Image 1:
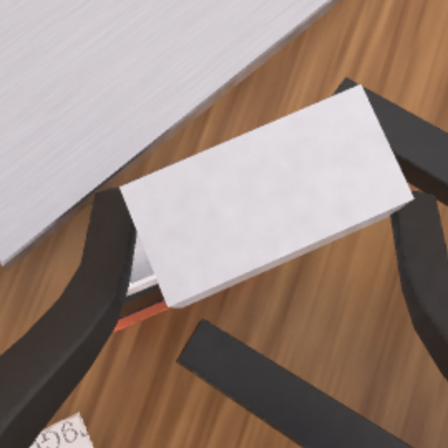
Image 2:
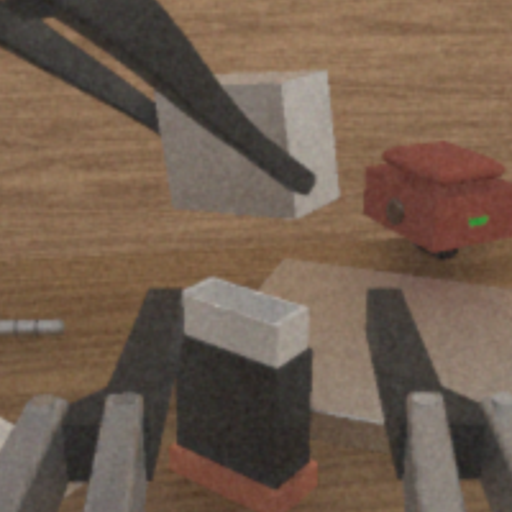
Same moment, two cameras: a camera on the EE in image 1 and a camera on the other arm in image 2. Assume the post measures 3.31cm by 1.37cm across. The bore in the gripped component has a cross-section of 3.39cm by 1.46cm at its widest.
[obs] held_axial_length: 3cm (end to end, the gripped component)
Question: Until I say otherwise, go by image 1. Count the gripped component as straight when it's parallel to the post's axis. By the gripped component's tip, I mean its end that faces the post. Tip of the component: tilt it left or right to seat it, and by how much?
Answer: Left by 7°
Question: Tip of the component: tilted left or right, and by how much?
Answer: Right by 7°
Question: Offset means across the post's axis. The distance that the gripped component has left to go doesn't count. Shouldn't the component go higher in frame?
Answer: Yes
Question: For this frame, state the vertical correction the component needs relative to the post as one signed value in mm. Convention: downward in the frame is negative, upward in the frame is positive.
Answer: +2 mm
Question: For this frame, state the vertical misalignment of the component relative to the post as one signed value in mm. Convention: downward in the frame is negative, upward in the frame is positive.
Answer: -2 mm
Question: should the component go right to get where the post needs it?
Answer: no
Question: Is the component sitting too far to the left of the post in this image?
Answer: No
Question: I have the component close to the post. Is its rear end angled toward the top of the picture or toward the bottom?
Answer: Bottom
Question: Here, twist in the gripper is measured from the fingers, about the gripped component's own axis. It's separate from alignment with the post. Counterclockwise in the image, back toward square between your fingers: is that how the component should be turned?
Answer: No
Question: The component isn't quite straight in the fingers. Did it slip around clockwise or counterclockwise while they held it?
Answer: It slipped around counterclockwise, 24 degrees.
